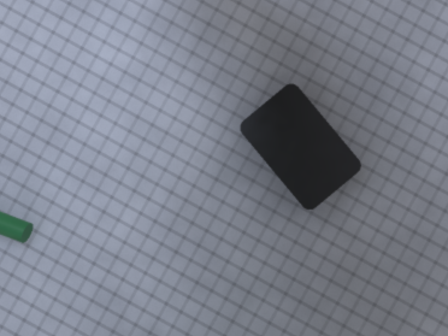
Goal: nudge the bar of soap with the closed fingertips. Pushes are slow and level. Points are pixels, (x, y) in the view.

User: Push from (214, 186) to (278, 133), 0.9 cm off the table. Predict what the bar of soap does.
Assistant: It slides, and turns clockwise by about 25° (seen from above).
